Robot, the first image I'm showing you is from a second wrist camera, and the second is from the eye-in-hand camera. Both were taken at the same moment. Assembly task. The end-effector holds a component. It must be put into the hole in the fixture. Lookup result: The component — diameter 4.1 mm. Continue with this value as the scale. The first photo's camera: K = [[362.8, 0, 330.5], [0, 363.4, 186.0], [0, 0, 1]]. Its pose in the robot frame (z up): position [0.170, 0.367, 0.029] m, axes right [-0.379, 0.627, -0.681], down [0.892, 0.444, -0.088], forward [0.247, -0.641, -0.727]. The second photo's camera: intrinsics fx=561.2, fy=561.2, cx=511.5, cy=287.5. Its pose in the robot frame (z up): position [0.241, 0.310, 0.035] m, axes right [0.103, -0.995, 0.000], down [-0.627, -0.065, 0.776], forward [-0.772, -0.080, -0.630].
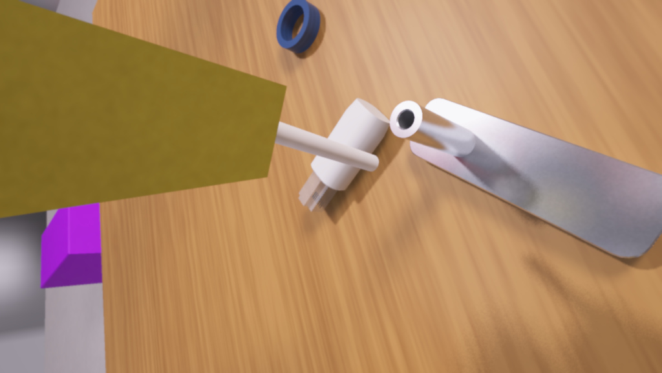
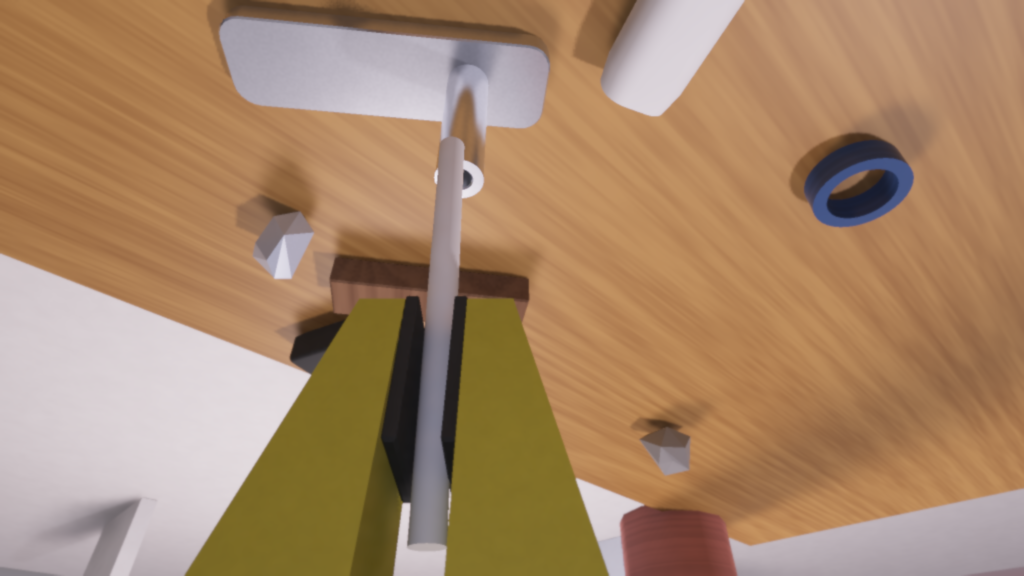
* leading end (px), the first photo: (371, 163)
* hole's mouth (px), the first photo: (405, 119)
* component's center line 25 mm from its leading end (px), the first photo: (296, 138)
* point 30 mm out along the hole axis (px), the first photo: (322, 84)
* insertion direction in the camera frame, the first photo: [0.68, 0.09, 0.73]
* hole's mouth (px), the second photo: (459, 179)
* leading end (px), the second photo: (452, 146)
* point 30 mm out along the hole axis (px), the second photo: (447, 304)
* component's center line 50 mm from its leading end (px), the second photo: (433, 439)
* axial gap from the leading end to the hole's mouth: 6.9 mm
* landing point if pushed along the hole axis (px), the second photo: (454, 121)
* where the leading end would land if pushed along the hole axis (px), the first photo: (387, 166)
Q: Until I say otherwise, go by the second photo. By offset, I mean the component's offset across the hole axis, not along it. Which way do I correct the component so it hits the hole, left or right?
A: right
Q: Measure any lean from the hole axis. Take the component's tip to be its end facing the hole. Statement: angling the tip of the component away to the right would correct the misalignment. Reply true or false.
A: true
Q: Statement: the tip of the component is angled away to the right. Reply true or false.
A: false
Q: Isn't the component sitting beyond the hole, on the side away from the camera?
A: No
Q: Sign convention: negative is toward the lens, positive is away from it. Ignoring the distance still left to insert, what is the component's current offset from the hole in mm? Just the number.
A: -12.6
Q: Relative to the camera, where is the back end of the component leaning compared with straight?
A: Away from the camera
